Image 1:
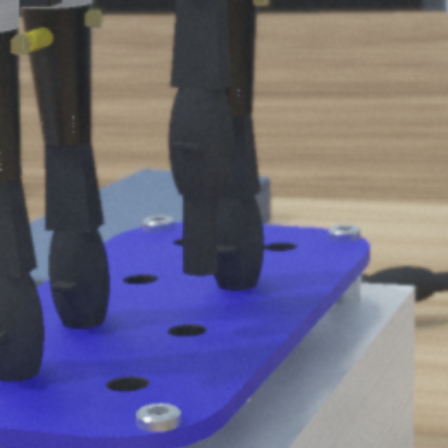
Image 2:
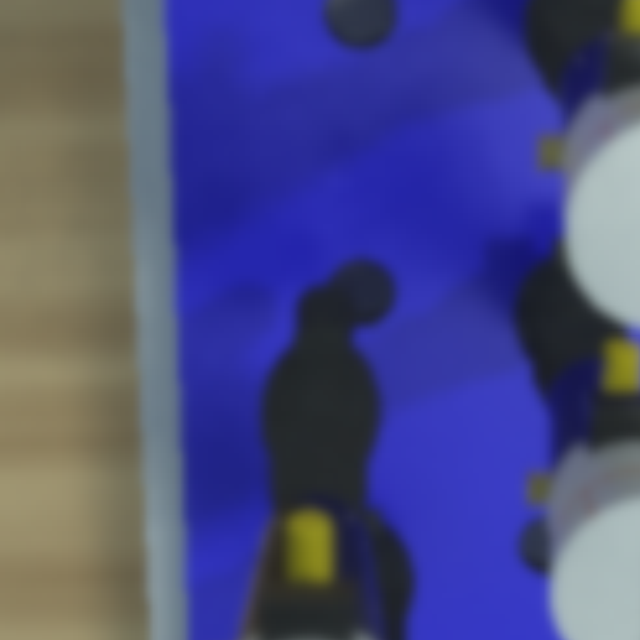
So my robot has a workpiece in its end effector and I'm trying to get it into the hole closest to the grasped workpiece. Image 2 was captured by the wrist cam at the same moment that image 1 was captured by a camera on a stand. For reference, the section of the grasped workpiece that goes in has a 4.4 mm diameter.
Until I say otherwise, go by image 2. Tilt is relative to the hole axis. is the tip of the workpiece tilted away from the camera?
no

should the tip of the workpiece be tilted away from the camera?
yes

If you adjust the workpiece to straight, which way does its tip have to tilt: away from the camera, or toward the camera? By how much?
Away from the camera, 5 degrees

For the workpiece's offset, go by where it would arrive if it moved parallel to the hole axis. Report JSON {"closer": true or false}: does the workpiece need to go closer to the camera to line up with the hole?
{"closer": false}

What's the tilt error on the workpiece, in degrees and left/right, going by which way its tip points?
2° right

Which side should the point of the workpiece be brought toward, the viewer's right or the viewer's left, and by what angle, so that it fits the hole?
The viewer's left, 2°

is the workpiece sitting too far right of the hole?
no

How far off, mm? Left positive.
2.7 mm
